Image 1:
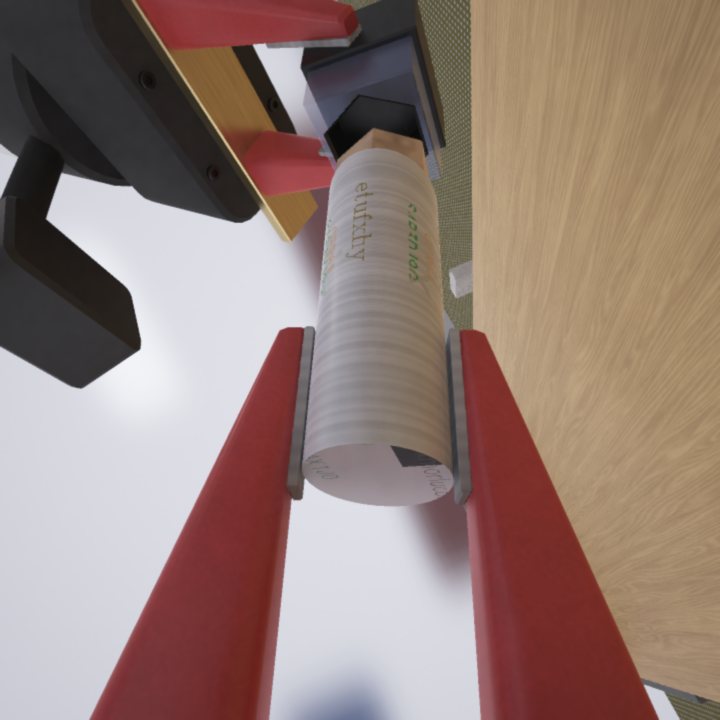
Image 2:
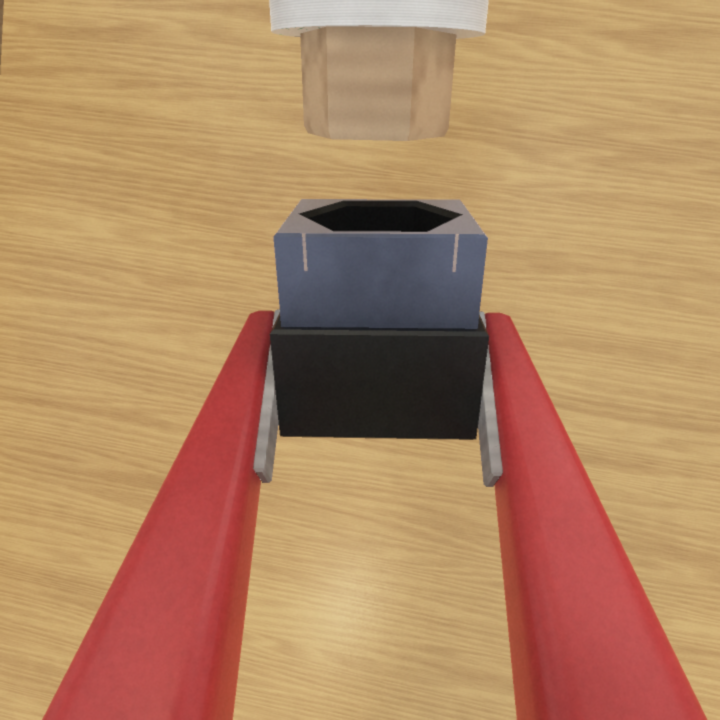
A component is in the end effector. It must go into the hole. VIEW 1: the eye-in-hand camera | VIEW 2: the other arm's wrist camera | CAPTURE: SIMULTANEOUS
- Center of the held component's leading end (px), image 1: (384, 168)
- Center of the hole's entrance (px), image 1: (376, 144)
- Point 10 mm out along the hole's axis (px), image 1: (376, 171)
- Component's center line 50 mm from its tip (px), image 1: (381, 354)
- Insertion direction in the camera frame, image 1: [0.03, -0.85, 0.53]
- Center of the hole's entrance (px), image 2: (380, 214)
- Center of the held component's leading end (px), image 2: (375, 134)
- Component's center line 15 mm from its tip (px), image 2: (377, 16)
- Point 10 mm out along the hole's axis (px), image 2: (381, 145)
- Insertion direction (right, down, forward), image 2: [0.00, 0.88, 0.47]
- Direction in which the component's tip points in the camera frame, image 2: [-0.01, 0.88, 0.48]
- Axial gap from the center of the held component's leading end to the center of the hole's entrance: 11.3 mm
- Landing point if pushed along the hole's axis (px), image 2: (374, 210)
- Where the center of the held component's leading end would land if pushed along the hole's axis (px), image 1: (385, 138)
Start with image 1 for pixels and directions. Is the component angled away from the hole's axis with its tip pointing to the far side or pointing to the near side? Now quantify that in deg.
Near side, 1 degree
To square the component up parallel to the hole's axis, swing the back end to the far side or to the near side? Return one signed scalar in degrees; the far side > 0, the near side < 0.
-1
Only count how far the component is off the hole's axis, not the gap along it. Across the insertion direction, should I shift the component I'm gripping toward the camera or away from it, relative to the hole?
I should shift it away from the camera.
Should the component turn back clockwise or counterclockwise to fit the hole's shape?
counterclockwise
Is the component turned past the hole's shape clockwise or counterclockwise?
clockwise
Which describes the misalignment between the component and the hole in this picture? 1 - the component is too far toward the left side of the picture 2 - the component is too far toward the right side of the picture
2
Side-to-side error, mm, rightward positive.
2.0 mm
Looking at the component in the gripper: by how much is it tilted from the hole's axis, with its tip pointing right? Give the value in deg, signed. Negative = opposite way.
0
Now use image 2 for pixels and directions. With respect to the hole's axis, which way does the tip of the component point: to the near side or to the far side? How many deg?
0 degrees
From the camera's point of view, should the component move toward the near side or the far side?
Toward the near side.
